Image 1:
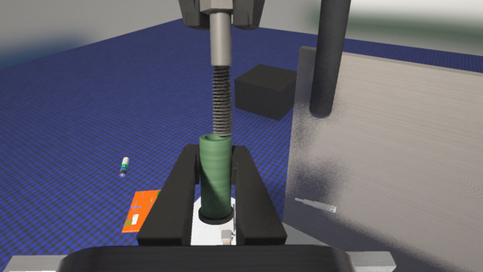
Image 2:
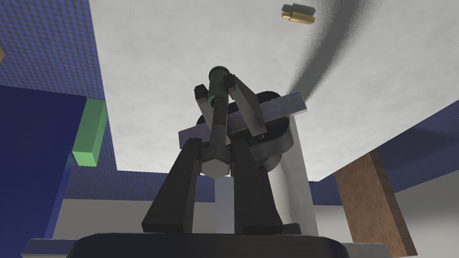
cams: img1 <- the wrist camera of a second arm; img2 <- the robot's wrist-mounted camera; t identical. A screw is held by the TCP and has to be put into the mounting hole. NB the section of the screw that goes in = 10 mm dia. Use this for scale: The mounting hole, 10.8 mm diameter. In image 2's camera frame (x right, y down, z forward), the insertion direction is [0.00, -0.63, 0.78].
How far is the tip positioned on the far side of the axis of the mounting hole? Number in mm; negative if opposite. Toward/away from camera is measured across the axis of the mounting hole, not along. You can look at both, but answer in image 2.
-3
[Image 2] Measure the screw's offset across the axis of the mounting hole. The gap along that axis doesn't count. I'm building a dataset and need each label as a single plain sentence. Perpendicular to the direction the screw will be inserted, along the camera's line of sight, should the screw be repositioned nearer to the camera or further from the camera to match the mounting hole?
It should be repositioned further from the camera.
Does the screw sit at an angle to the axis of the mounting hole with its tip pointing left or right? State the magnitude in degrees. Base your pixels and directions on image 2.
1° right
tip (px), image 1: (222, 133)
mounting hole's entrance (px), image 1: (215, 137)
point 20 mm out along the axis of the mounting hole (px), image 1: (215, 96)
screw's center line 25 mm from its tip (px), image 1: (221, 82)
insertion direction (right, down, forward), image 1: [-0.02, 0.97, 0.26]
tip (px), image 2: (221, 101)
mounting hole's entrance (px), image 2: (217, 103)
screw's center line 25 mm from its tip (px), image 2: (219, 122)
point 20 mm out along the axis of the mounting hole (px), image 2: (216, 119)
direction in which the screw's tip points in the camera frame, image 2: [0.03, -0.63, 0.78]
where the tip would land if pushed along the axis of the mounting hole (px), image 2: (221, 100)
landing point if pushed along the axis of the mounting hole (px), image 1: (222, 136)
